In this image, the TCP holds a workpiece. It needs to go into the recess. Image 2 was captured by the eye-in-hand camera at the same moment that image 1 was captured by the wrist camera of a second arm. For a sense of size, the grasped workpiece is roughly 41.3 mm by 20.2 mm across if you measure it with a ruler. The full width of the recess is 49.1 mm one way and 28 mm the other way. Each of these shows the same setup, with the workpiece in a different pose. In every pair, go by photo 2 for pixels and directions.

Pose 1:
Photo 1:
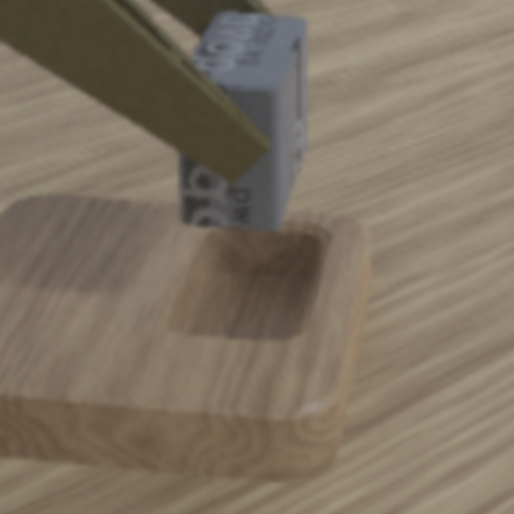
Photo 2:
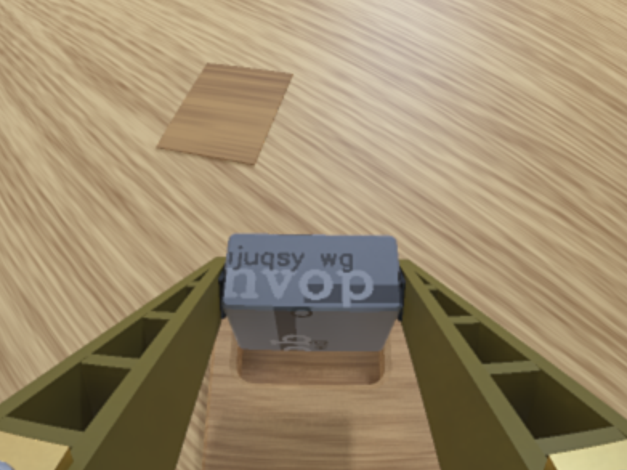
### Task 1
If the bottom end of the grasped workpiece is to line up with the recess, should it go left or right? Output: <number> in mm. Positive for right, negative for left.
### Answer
0.0
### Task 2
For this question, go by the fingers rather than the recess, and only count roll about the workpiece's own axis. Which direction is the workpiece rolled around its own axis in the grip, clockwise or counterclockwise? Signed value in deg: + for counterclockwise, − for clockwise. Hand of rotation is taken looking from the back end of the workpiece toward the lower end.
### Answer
0
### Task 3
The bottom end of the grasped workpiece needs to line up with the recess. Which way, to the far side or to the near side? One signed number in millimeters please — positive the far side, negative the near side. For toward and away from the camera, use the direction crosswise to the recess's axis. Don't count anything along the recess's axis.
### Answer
0.0
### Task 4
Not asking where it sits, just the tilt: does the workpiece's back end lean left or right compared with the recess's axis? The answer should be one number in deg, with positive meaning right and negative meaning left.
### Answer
0
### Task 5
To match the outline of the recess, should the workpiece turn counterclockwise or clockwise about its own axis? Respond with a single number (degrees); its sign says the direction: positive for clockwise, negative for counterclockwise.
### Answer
0
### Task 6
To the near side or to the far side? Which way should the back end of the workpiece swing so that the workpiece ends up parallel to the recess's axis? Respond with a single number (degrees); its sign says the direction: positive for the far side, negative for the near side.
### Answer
0
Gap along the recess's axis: 21.5 mm

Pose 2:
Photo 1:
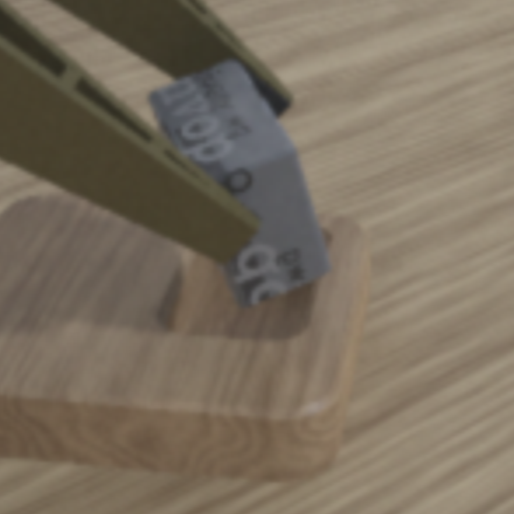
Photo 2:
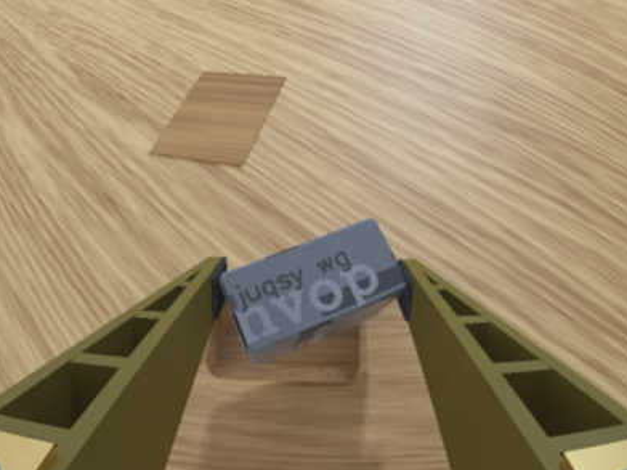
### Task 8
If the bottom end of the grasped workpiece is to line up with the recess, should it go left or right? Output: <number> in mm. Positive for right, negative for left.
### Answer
-8.8
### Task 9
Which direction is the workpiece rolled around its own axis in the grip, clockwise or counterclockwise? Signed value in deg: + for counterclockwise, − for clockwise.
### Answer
25
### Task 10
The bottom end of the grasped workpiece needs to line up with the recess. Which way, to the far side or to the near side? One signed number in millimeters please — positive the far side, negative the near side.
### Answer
-1.0
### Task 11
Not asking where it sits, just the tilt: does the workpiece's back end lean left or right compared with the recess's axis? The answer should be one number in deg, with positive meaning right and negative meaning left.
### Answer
6
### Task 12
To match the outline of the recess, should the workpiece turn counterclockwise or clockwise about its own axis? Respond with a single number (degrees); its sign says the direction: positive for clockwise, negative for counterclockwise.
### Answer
26
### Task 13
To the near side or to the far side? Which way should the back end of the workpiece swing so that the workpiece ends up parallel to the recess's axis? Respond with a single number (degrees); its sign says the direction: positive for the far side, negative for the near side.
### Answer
16
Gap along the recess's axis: 13.0 mm

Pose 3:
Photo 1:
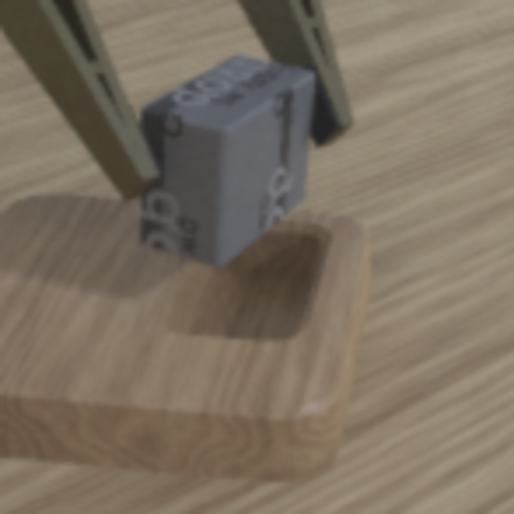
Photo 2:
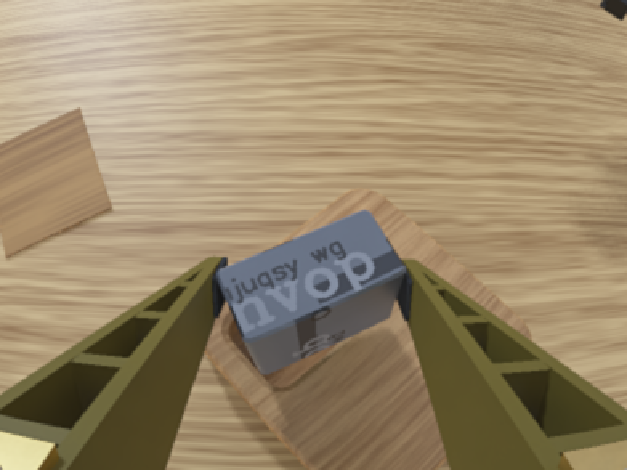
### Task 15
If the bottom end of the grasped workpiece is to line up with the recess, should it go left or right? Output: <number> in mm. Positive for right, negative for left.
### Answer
-2.0
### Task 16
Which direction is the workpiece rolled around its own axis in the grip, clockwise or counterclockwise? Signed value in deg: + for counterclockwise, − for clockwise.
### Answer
26
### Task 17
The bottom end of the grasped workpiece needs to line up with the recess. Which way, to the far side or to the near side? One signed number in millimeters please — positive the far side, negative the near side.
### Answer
6.2
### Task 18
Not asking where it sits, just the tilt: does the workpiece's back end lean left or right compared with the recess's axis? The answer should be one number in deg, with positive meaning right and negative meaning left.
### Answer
-4
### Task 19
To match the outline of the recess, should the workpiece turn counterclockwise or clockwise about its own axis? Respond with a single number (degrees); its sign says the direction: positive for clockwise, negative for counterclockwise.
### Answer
-18
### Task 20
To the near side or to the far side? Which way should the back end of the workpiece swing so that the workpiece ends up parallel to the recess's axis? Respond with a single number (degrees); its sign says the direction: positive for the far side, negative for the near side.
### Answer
-1
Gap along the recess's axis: 10.8 mm
